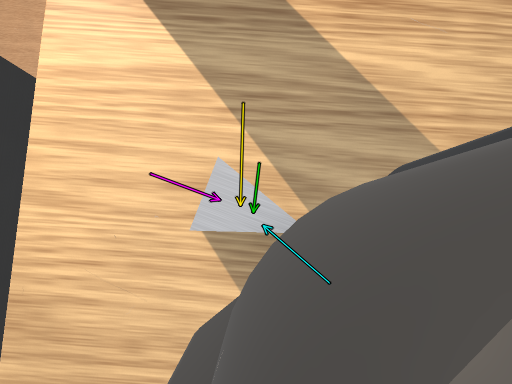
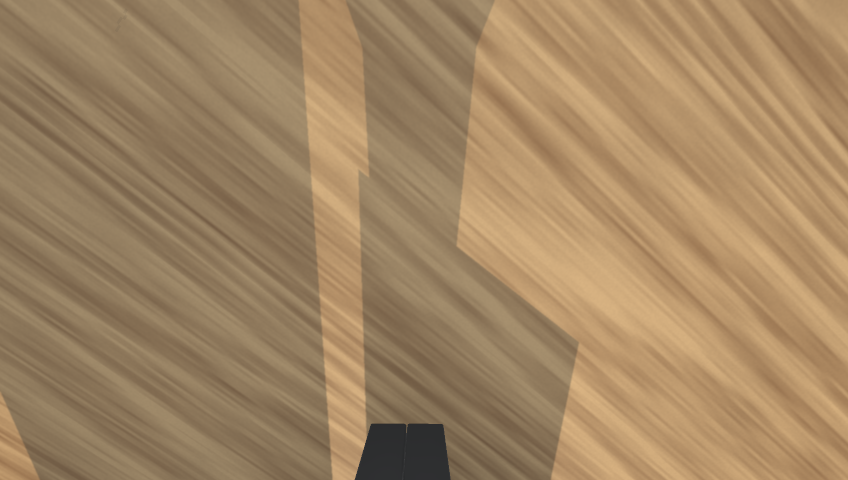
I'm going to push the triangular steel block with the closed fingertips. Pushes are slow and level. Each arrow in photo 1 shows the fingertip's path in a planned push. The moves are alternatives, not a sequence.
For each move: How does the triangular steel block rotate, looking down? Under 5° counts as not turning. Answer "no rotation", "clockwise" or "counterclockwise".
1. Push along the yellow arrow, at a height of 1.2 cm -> counterclockwise
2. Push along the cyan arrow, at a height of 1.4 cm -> counterclockwise
